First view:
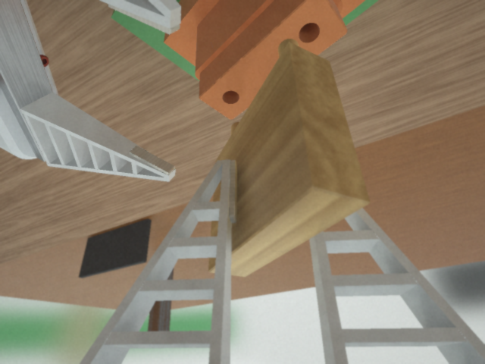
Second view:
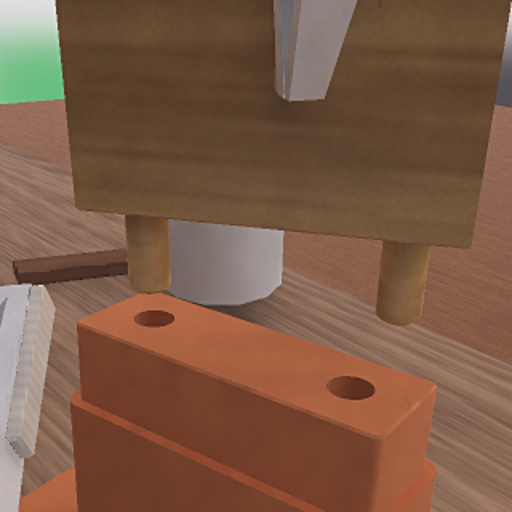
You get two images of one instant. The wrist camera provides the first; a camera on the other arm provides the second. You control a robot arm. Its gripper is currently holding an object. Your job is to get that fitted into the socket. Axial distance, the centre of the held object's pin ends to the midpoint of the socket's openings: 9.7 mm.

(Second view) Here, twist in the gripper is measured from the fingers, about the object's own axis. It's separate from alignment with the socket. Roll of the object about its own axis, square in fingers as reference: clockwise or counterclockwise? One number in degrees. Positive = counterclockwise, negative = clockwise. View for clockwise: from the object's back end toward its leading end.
-31
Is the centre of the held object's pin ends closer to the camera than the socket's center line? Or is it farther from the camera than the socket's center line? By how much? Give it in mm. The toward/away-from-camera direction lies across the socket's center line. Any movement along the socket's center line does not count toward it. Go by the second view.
2.3 mm closer
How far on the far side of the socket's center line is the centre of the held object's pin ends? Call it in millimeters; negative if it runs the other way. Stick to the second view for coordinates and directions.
-2.3
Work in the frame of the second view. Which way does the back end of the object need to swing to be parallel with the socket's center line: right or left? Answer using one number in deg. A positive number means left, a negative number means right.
-1
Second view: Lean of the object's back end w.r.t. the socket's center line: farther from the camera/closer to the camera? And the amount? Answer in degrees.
4° closer
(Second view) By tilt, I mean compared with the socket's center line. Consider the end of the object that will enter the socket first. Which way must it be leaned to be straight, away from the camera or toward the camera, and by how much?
Toward the camera, 4°
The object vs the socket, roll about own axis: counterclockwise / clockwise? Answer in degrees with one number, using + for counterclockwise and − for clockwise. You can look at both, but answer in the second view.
+21
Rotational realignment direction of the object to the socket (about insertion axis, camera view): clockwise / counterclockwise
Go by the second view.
clockwise
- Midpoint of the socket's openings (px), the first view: (266, 68)
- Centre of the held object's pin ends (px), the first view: (260, 92)
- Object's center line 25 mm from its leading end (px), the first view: (262, 144)
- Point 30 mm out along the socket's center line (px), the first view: (275, 128)
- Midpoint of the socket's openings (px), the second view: (244, 350)
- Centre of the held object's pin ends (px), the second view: (269, 301)
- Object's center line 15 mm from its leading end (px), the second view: (272, 206)
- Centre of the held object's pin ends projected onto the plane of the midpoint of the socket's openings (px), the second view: (266, 357)
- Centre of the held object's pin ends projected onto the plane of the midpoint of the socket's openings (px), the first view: (257, 75)
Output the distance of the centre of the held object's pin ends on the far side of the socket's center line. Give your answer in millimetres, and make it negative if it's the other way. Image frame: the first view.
+2.3
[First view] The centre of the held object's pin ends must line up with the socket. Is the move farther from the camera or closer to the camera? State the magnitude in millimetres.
2.3 mm closer
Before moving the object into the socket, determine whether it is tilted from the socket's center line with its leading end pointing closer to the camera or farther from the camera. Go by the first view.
Farther
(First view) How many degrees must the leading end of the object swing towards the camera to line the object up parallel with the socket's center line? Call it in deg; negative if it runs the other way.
+3
